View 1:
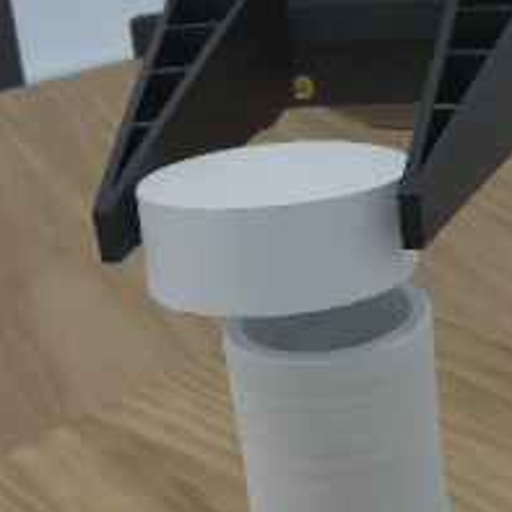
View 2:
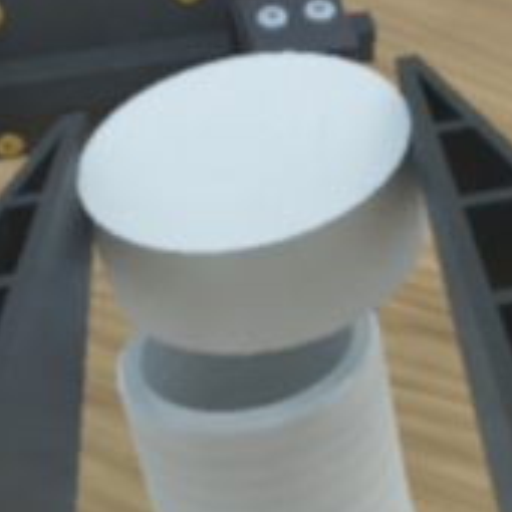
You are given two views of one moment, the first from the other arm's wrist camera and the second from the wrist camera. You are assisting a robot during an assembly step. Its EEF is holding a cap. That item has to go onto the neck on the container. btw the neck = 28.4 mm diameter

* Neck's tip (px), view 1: (325, 312)
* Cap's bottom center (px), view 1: (282, 271)
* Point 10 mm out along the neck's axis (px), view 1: (318, 244)
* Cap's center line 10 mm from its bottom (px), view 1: (276, 196)
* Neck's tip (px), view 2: (246, 342)
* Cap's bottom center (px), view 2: (267, 245)
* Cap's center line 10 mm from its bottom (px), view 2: (249, 170)
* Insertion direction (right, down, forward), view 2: [0.15, 0.86, 0.48]
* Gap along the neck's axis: 8.5 mm
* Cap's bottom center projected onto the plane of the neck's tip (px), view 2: (280, 309)
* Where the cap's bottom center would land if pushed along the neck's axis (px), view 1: (290, 329)
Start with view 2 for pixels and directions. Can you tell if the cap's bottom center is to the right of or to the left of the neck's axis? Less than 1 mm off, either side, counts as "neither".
Right
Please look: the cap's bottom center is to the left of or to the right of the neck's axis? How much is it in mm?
Right, 4.3 mm
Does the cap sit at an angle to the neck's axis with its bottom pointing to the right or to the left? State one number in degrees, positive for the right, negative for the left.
+1
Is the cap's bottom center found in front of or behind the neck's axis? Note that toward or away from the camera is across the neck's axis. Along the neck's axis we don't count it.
Behind
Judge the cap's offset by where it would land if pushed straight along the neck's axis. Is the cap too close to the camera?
No.
